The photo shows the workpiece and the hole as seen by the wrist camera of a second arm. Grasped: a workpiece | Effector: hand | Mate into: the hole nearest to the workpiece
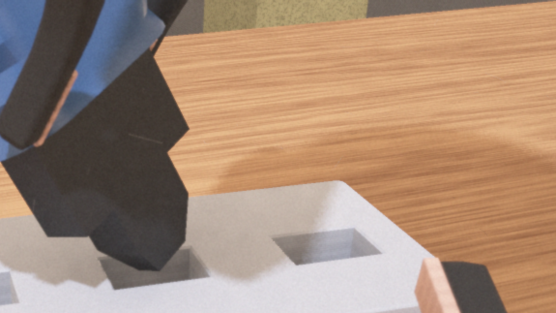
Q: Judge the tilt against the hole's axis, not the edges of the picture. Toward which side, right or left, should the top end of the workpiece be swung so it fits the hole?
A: right
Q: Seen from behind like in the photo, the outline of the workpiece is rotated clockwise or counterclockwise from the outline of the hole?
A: counterclockwise
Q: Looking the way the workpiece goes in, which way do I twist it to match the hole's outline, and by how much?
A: Clockwise, 34.7°
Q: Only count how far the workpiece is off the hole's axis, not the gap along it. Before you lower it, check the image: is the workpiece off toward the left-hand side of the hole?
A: No
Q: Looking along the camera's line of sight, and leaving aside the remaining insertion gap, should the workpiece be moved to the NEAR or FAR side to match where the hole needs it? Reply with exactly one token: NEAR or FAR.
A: FAR
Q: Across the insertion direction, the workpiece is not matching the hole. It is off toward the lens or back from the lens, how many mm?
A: Toward the lens, 2 mm.
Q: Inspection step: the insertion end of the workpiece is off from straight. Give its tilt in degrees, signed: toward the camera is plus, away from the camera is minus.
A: -3.1°
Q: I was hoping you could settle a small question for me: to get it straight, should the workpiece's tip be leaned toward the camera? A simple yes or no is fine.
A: Yes
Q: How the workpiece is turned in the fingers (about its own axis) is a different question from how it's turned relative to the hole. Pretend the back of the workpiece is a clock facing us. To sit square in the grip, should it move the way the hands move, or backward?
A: It should move backward, 26.4°.
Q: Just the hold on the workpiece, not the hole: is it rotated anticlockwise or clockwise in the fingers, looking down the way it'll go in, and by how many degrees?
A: Clockwise, 26.4°
